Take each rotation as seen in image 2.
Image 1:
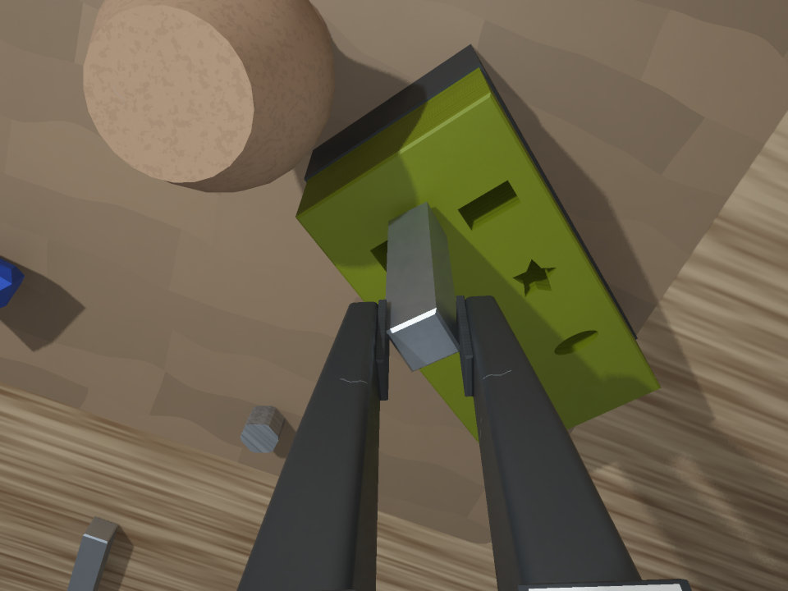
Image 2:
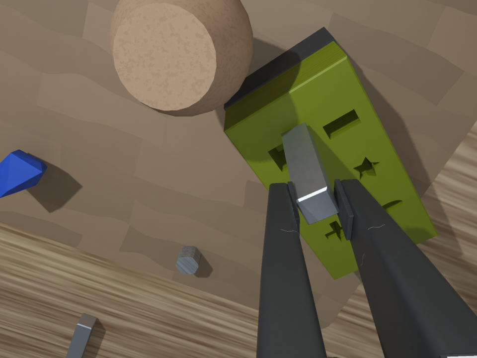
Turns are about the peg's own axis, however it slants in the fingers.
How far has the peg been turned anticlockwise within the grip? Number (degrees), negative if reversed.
25
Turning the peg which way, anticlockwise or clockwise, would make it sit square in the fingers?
Clockwise
